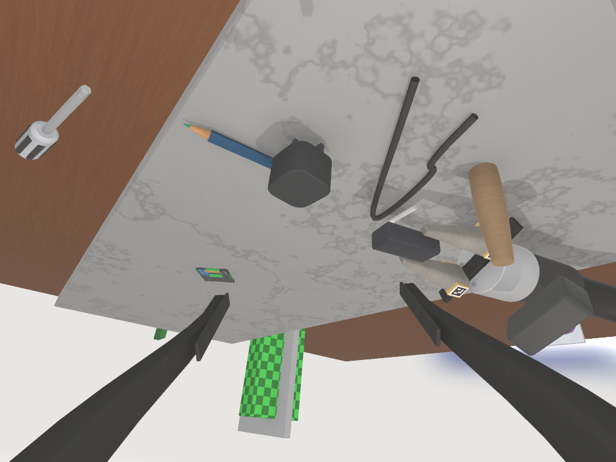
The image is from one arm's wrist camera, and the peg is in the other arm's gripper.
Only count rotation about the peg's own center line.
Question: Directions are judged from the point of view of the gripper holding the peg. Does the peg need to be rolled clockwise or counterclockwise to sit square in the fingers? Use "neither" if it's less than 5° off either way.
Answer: clockwise
